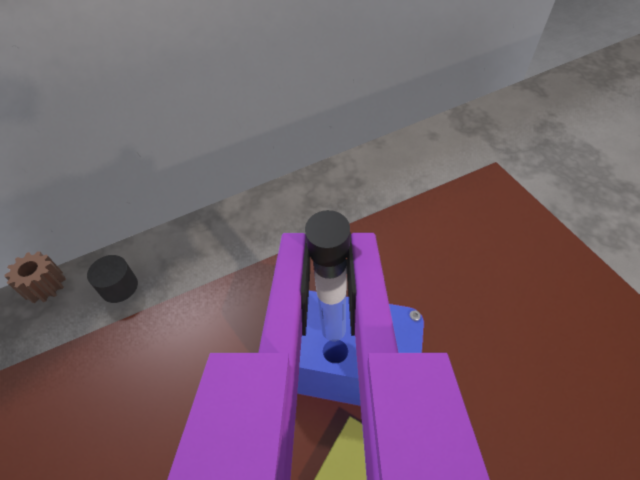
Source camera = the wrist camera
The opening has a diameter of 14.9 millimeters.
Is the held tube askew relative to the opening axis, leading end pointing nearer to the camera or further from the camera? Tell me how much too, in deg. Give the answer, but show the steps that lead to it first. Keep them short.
If it were straight, the held tube would be seen about 25° from end-on
It's seen about 21° from end-on
Its back end leans 25 - 21 = 4° nearer to the camera, so its leading end points further from the camera
Answer: 4 degrees further
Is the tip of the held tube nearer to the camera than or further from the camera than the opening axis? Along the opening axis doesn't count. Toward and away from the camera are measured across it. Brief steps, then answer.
Leading end at [333, 330], opening at [335, 351]
Gap along the axis ≈ 11.9 mm
Pushed straight in, it lands at [333, 338]
Its miss has a component of 12.2 px further from the camera
Scale that way ≈ 1.62 px/mm
Offset = 12.2 / 1.62 = 7.5 mm
Answer: further
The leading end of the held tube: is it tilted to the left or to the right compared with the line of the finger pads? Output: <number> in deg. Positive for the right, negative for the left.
2
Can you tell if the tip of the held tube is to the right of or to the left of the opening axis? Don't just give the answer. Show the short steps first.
Leading end at [333, 330], opening at [335, 351]
Gap along the axis ≈ 11.9 mm
Pushed straight in, it lands at [333, 338]
Its miss has a component of 2.3 px to the left
Scale that way ≈ 1.72 px/mm
Offset = 2.3 / 1.72 = 1.3 mm
Answer: left
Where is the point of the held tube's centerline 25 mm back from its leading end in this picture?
[332, 312]
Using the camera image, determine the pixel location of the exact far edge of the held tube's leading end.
[334, 319]
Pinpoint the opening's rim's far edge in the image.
[335, 339]
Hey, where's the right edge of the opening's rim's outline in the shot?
[348, 351]
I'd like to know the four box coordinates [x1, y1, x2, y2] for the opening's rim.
[322, 339, 348, 363]
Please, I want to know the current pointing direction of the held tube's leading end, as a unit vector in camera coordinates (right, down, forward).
[0.03, 0.53, 0.85]
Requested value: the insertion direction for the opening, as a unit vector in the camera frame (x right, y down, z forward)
[0.00, 0.59, 0.81]
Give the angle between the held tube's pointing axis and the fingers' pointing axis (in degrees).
61
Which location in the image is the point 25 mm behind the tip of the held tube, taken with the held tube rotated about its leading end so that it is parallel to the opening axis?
[334, 309]
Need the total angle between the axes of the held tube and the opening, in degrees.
5
